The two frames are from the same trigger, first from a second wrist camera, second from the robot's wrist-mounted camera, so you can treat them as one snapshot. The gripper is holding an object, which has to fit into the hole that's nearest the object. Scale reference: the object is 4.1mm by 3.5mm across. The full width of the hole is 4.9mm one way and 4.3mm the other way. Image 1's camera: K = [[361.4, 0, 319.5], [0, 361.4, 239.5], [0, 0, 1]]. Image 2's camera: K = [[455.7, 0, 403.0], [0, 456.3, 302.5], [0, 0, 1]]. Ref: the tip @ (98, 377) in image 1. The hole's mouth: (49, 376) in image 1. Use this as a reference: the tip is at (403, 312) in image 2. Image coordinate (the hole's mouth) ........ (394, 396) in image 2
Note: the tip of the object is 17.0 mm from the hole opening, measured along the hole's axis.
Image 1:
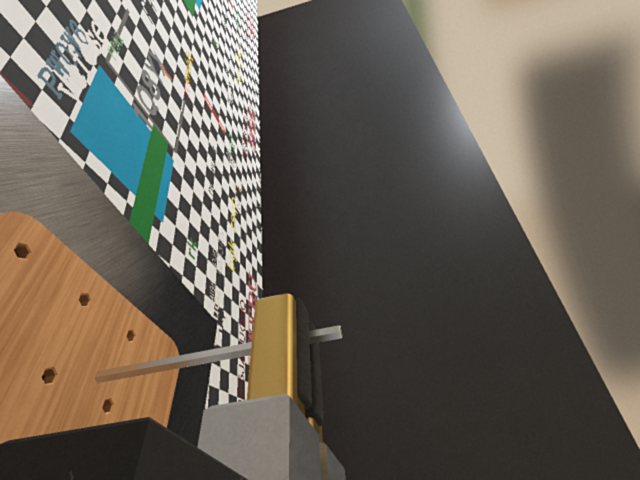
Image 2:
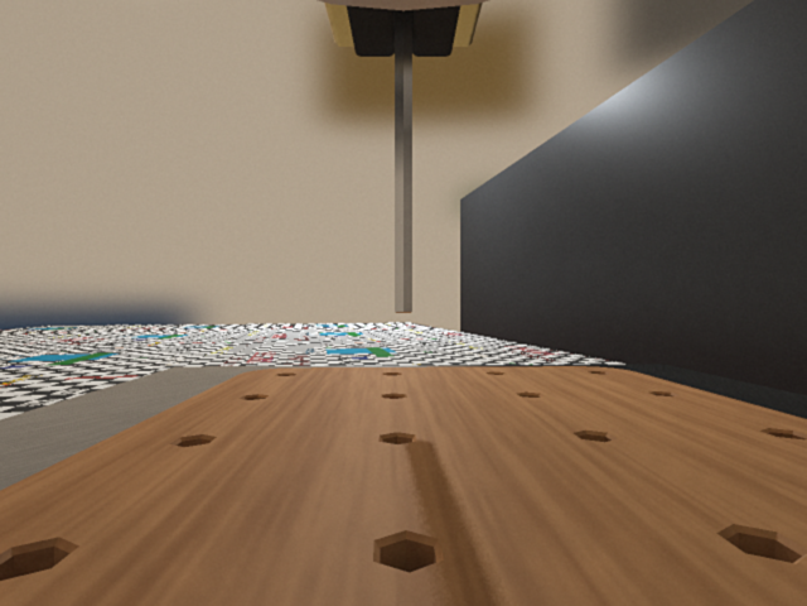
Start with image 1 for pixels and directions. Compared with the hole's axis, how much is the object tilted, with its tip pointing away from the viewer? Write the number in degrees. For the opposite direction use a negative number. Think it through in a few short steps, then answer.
If it were straight, the object would be seen about 49° from end-on
It's seen about 49° from end-on
Its back end leans 49 - 49 = 0°
Final answer: 0

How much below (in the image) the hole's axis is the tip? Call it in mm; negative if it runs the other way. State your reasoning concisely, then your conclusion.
Tip at (98, 377), hole at (49, 376)
Gap along the axis ≈ 17.0 mm
Pushed straight in, it lands at (50, 386)
Its miss has a component of 10.2 px toward the bottom of the picture
Scale that way ≈ 3.32 px/mm
Offset = 10.2 / 3.32 = 3.1 mm
Final answer: 3.1
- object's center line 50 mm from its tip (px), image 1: (251, 348)
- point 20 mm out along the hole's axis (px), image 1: (106, 365)
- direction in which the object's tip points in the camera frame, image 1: [-0.97, 0.21, 0.13]
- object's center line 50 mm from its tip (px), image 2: (403, 60)
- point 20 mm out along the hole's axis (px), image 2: (394, 297)
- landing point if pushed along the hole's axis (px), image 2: (403, 398)
